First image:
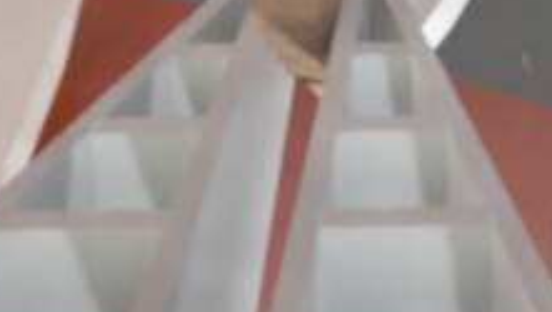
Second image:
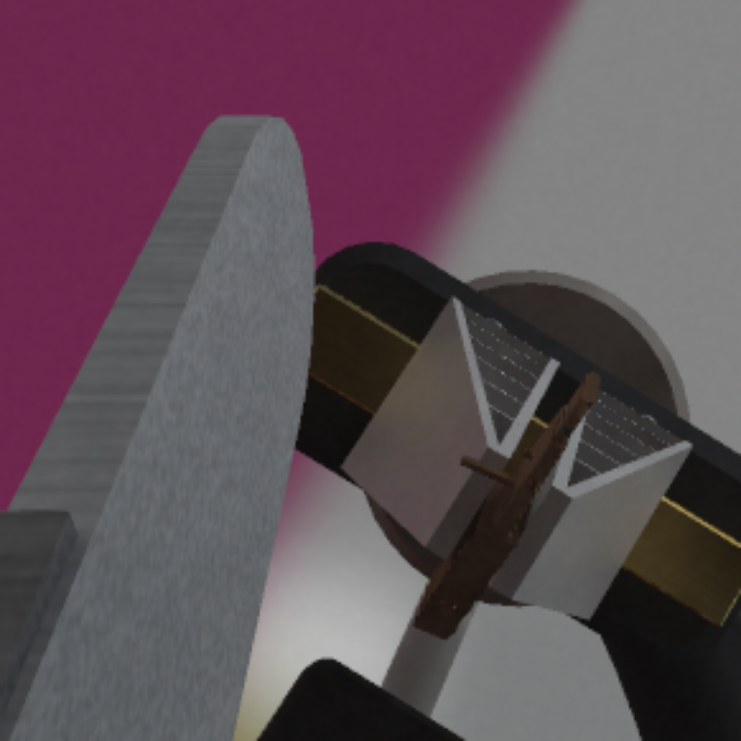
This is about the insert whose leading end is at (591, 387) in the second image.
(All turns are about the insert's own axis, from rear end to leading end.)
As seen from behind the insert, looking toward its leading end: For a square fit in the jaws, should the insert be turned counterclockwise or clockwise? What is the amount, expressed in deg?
9 degrees counterclockwise
